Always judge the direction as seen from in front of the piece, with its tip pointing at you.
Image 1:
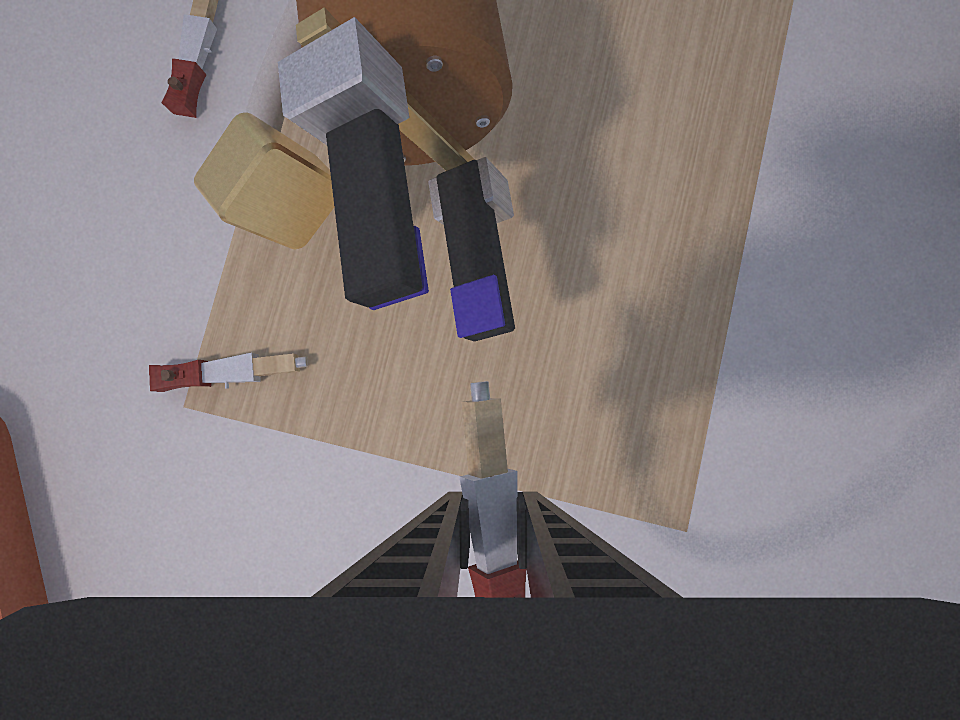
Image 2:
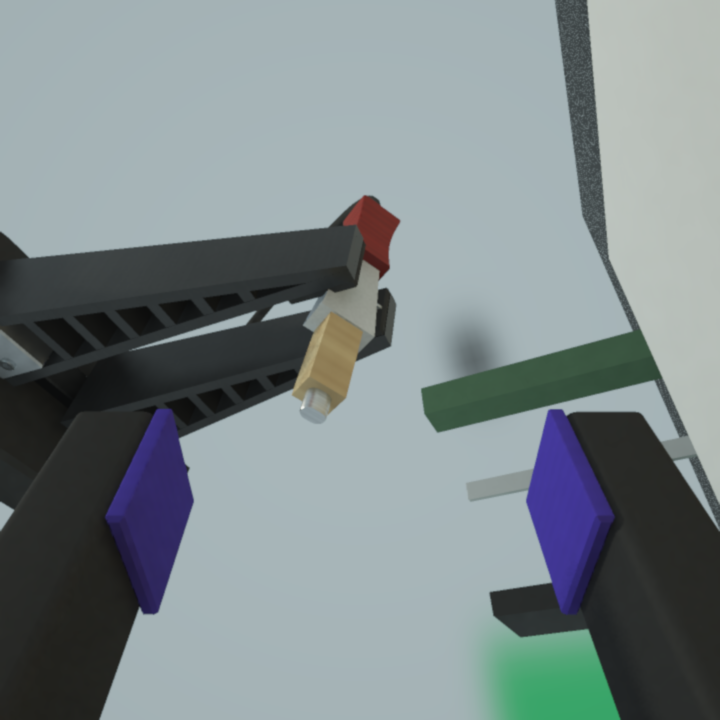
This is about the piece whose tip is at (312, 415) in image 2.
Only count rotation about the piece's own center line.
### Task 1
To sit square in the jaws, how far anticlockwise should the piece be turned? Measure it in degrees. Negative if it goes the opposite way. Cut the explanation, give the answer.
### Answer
-32
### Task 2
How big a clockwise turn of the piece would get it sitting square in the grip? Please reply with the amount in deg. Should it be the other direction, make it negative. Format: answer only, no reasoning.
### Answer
32
